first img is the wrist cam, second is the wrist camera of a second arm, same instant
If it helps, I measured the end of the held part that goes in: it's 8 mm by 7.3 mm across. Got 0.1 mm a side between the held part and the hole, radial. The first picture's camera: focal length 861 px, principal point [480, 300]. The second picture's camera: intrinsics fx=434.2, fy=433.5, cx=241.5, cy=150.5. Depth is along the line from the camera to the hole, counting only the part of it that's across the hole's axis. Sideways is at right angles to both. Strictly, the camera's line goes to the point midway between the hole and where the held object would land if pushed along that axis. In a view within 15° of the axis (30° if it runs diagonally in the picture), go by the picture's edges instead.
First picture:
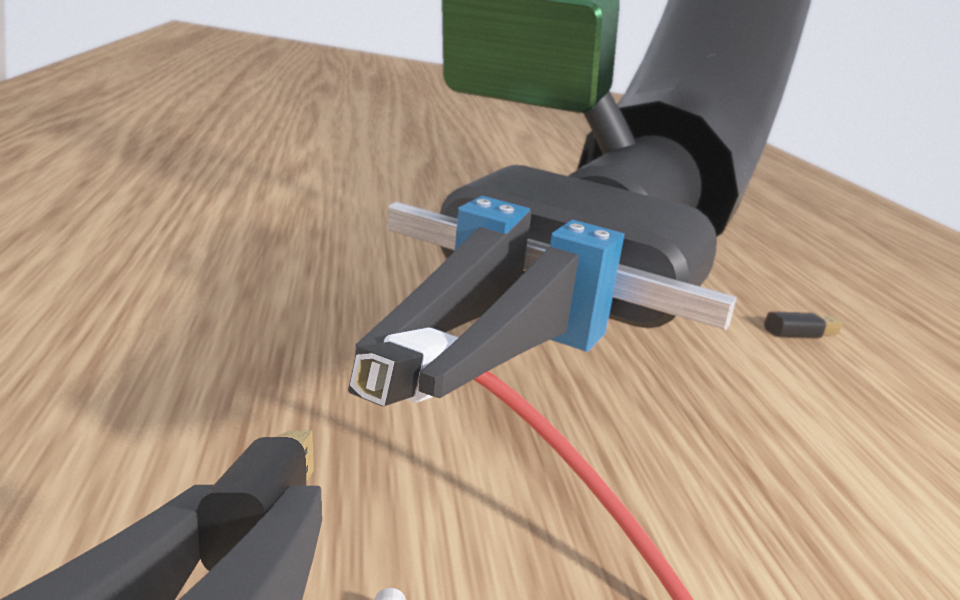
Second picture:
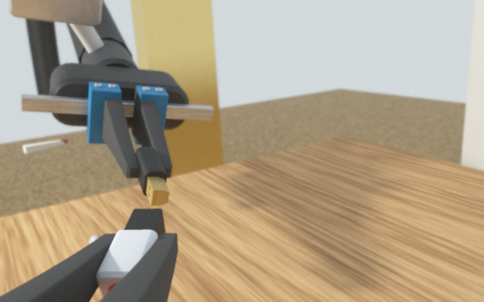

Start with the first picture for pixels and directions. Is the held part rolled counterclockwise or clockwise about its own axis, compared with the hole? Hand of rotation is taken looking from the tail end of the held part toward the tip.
Counterclockwise
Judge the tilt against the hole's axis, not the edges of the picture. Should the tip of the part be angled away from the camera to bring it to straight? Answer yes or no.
no
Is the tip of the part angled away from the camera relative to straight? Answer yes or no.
yes
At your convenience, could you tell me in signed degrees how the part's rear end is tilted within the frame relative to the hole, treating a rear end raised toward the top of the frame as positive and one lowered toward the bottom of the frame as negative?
-12°
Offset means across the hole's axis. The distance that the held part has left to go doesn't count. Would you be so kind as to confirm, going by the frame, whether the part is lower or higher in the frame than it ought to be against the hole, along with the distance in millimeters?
Lower, 9.9 mm
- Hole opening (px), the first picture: [371, 376]
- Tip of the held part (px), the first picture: [294, 450]
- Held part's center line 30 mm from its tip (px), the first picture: [248, 511]
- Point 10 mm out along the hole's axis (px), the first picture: [346, 383]
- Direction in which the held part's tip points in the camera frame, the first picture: [0.03, -0.16, 0.99]
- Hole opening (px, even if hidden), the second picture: [149, 221]
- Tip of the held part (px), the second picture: [160, 197]
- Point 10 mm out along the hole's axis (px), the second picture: [155, 205]
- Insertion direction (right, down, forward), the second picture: [-0.05, 0.45, -0.89]
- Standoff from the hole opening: 29.9 mm
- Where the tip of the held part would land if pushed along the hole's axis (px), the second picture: [142, 242]
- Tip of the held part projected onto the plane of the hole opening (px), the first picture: [376, 421]
